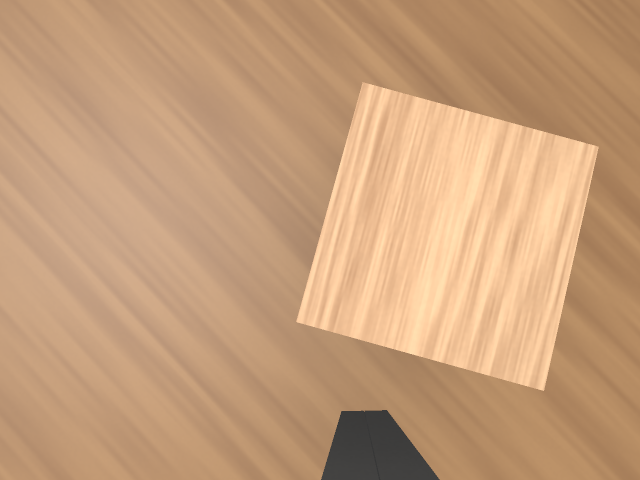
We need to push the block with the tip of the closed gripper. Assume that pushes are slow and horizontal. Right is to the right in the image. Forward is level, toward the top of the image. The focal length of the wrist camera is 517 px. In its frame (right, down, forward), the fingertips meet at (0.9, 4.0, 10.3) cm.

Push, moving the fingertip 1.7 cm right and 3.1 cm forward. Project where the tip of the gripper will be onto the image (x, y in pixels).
(442, 286)

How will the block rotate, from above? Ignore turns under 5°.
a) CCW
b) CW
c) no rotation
a

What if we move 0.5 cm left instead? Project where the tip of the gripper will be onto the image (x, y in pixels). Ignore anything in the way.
(339, 440)
